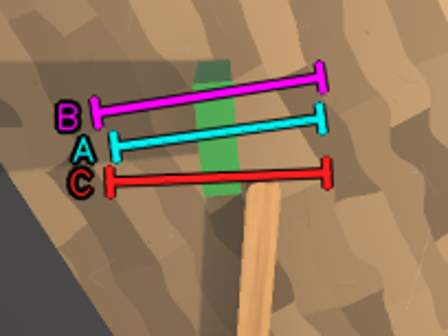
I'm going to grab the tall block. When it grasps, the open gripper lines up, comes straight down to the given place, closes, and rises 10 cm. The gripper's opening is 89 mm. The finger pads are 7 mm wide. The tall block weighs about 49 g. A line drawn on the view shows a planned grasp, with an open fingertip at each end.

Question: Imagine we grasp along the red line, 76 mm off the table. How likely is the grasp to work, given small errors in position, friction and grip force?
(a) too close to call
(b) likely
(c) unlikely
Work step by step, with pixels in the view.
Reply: Open fingertips: (109, 182) and (326, 173)
Way in: clear.
Between the pads: nothing. They close 5 mm short of it.
Answer: c
